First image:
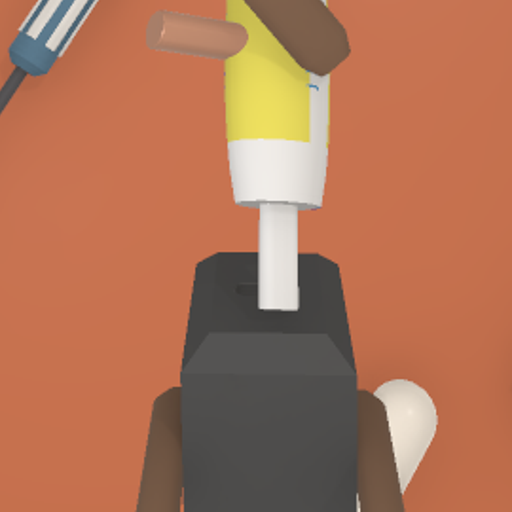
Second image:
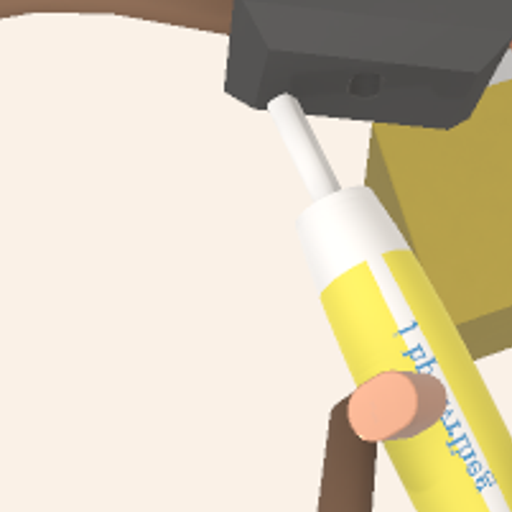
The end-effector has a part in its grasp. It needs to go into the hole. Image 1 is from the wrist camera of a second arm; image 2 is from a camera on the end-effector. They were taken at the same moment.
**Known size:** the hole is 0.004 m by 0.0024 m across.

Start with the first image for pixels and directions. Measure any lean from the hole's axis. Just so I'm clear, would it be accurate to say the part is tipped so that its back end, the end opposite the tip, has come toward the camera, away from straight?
No
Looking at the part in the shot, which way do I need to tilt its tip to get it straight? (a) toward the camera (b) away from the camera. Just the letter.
b
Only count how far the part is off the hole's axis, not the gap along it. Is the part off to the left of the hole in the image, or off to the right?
It's off to the right.
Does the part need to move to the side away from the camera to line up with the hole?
Yes
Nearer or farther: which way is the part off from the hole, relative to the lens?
Nearer
